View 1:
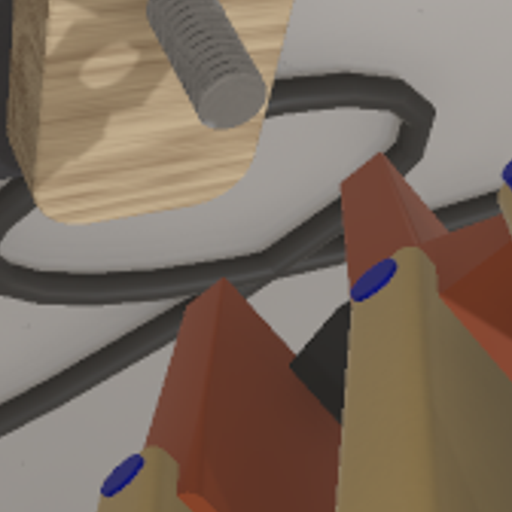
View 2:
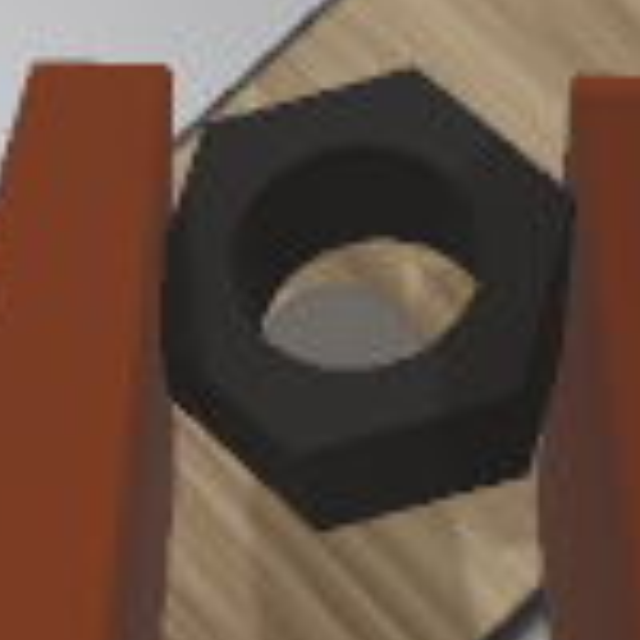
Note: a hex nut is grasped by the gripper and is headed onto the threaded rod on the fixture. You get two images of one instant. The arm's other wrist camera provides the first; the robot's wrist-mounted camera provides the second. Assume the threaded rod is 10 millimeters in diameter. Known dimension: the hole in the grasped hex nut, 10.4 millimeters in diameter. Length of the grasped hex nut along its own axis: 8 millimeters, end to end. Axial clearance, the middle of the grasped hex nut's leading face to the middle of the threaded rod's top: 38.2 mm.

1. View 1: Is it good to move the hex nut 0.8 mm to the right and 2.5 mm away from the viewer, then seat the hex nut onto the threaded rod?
Not yet. Tilt the hex nut's rear end 14° to the left and 17° toward the viewer, pivoting on its leading end. Then make that move, and slide it straight on.
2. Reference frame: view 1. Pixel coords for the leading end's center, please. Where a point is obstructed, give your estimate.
(345, 324)
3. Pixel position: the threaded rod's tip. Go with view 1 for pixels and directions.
(233, 103)
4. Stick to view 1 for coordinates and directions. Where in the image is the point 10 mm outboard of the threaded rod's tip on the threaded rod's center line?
(263, 158)
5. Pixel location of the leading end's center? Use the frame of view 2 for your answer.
(376, 345)
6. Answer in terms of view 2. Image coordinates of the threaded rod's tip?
(337, 367)
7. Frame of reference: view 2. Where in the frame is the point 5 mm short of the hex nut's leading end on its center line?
(364, 293)
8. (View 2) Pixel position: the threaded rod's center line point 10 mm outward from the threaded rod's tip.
(345, 350)
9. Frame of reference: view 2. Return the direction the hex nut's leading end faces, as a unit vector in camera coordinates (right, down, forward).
[0.12, 0.43, 0.89]
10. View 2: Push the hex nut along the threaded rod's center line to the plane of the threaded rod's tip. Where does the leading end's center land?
(339, 413)
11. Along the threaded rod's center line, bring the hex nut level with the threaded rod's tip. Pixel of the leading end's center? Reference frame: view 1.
(221, 95)
